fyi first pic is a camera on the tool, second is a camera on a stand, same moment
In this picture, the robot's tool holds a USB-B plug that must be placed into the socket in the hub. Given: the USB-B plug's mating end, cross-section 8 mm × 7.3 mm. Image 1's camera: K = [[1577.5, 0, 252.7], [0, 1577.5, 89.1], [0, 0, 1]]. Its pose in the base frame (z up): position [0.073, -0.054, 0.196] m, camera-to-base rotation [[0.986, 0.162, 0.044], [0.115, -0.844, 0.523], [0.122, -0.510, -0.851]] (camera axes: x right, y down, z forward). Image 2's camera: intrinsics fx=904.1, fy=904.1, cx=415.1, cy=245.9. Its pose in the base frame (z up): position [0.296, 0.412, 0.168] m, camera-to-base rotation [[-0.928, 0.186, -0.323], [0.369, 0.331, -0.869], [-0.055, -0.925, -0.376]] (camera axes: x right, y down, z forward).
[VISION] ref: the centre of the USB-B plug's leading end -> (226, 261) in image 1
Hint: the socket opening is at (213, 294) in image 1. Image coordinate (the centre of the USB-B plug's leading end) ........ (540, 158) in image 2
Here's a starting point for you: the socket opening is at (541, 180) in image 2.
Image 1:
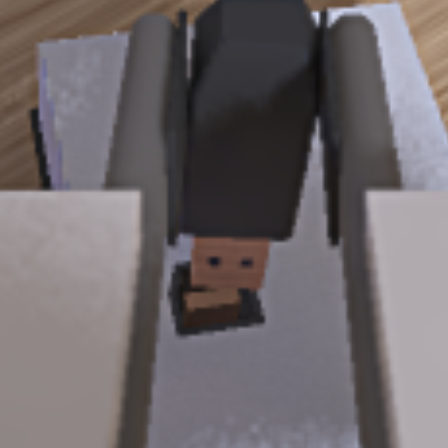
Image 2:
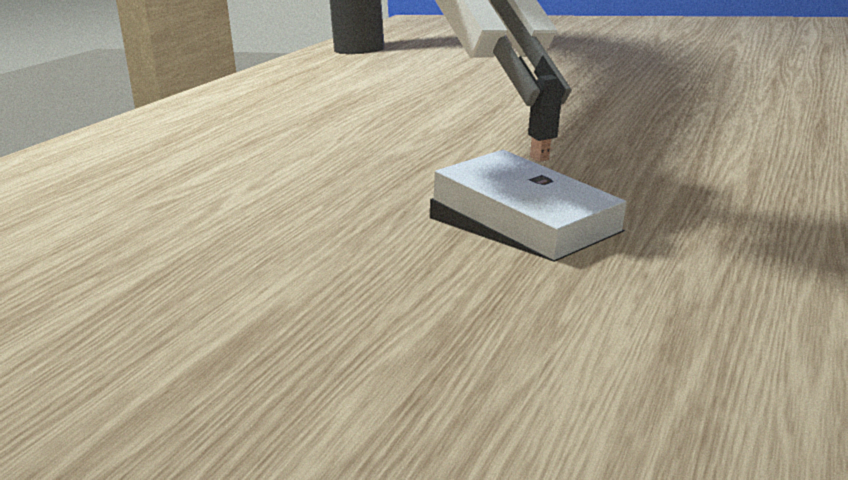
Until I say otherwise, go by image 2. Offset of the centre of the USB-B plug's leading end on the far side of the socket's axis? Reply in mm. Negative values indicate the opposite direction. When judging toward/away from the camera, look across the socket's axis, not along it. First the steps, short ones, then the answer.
Image 2: tip at (540, 158), socket at (541, 180)
Image 1: tip at (226, 261), socket at (213, 294)
Let g be the gap along the axis, d the offset away from image 2's camera, and s the offset to the right in image 2
s ≈ -1.9 mm
In image 2 it looks 10.8 mm out along the axis: 0.92 g + 0.39 d = 10.8
In image 1 it looks 3.9 mm out along the axis: 0.52 g - 0.74 d + 0.44 s = 3.9
Solving: g = 11.1 mm, d = 1.4 mm
=> 1.4

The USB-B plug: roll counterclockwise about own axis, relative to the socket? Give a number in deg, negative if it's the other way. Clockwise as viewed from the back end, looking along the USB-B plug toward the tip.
-13

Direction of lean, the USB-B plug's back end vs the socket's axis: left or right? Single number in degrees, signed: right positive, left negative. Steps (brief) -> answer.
Tip at (540, 158)
30 mm back along its center line: (546, 102)
If it were straight, that would be at (546, 102)
The difference has a component of 0.0 px right
At about 2.05 px/mm, that's 0.0 / 2.05 = 0.0 mm
Its back end leans asin(0.0 / 30) = 0° that way
=> 0
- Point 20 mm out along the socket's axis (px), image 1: (226, 200)
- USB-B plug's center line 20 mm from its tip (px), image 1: (241, 158)
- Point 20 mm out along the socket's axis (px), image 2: (545, 143)
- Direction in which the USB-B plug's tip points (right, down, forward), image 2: [-0.03, 0.88, 0.47]
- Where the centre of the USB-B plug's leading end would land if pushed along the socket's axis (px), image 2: (538, 178)
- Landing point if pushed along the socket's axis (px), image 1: (218, 311)
